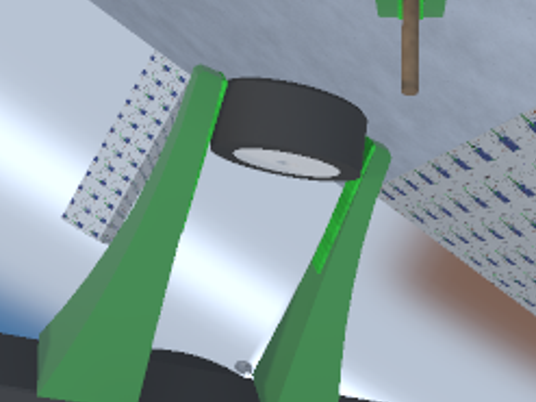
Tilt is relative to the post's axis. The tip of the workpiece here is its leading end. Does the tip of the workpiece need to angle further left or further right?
Further left
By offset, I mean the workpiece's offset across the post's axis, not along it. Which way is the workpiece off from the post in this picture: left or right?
left
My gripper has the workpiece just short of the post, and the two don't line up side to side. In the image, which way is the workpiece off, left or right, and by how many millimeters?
Left, 23 mm
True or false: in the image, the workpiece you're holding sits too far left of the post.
True
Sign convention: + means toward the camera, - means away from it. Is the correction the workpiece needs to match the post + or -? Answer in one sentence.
The correction is -.
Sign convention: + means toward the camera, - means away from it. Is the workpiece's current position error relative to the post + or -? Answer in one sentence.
The error is +.
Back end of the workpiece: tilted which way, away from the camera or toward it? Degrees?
Away from the camera, 8°
